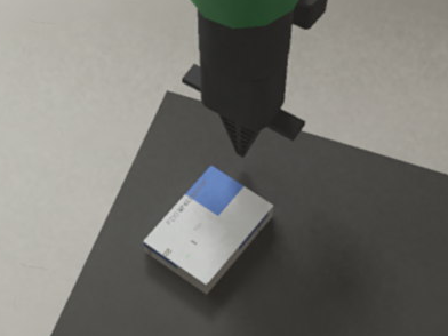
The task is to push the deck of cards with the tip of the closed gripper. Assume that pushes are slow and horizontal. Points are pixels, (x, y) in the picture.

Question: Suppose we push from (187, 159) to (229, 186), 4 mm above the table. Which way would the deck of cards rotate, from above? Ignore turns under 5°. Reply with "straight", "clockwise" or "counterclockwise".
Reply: clockwise
